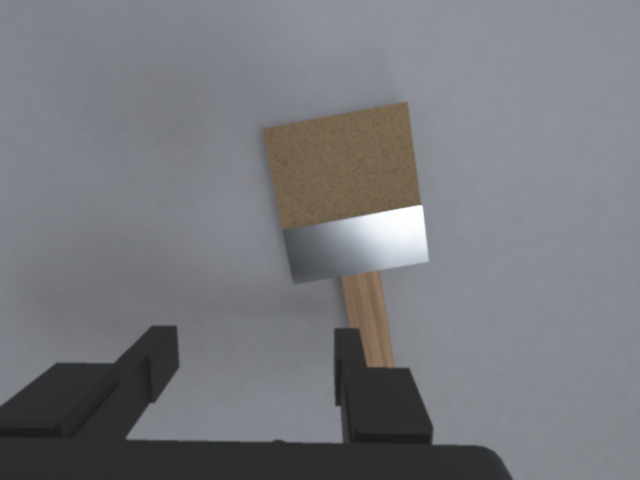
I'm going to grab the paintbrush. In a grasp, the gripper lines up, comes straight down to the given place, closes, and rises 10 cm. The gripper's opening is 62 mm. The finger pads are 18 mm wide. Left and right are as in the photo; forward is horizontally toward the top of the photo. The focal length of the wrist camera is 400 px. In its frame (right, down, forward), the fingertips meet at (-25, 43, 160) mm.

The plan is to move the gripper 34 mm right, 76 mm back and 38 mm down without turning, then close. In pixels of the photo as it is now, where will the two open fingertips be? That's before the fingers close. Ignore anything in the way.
(278, 445) and (395, 447)

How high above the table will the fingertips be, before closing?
5 mm

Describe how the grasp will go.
The fingers miss it, and close on air.
